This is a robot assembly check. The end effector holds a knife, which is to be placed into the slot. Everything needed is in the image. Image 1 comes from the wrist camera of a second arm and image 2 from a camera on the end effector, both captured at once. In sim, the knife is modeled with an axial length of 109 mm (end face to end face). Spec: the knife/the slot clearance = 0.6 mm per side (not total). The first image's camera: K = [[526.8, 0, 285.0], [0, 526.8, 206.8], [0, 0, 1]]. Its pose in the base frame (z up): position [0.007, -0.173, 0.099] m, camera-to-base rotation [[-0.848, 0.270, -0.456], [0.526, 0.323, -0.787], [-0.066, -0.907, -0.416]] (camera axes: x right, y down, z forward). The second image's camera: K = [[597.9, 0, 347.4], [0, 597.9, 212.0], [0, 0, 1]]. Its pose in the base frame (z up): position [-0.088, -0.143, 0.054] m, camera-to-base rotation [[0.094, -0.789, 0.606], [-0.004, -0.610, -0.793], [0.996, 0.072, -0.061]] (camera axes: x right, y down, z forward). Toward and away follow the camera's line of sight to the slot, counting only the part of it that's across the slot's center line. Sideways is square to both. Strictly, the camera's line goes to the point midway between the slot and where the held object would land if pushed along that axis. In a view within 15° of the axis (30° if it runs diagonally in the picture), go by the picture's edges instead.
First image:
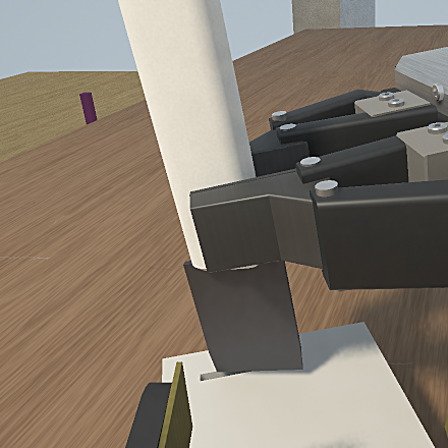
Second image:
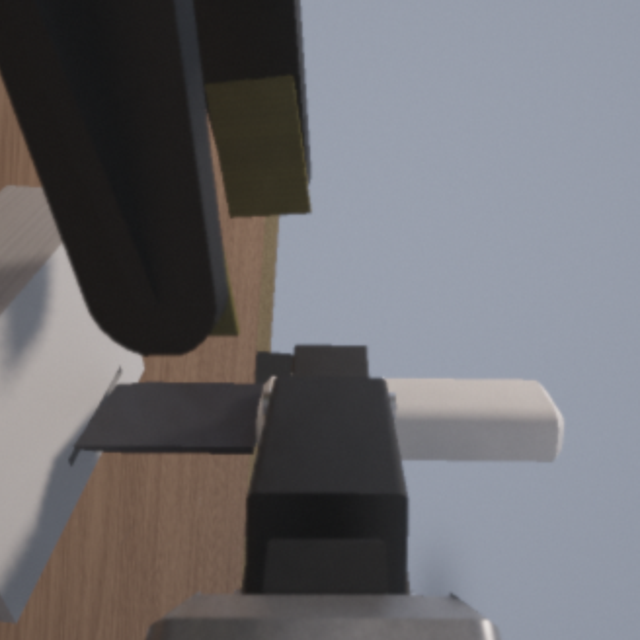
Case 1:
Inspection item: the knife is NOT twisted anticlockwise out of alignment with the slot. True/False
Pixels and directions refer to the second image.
True
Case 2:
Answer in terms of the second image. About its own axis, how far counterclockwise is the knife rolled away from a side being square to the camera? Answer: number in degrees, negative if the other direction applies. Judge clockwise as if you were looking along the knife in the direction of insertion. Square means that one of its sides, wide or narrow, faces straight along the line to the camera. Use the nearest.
32
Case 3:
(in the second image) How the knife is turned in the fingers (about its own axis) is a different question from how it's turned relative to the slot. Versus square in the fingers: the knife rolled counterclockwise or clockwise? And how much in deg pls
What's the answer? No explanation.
clockwise, 18°
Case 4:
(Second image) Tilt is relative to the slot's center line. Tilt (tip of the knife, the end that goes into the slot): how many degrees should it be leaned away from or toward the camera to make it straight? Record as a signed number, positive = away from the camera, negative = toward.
4°
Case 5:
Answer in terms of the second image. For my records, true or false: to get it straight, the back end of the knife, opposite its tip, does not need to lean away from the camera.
True
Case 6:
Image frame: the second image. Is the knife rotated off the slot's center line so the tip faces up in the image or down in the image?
down
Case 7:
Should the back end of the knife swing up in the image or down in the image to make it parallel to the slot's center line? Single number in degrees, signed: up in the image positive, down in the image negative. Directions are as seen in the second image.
-4
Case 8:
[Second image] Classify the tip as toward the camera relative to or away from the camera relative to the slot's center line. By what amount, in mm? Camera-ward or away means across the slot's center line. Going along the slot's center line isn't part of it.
toward, 5.4 mm
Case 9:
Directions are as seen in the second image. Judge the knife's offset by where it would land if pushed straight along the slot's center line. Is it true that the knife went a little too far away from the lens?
No
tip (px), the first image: [259, 369]
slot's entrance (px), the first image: [246, 368]
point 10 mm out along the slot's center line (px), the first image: [243, 342]
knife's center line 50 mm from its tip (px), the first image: [224, 223]
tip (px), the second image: [97, 413]
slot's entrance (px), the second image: [97, 412]
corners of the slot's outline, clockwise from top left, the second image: [120, 365], [122, 372], [71, 467], [68, 459]
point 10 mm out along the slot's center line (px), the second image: [136, 416]
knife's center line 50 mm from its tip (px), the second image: [306, 416]
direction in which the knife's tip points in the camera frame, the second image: [-1.00, -0.02, -0.02]
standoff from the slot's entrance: 2.3 mm
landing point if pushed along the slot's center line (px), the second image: [87, 412]
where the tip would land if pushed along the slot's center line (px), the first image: [260, 375]
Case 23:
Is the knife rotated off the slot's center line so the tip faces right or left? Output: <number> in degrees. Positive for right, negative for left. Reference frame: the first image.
6
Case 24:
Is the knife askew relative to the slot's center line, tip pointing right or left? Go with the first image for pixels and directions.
right
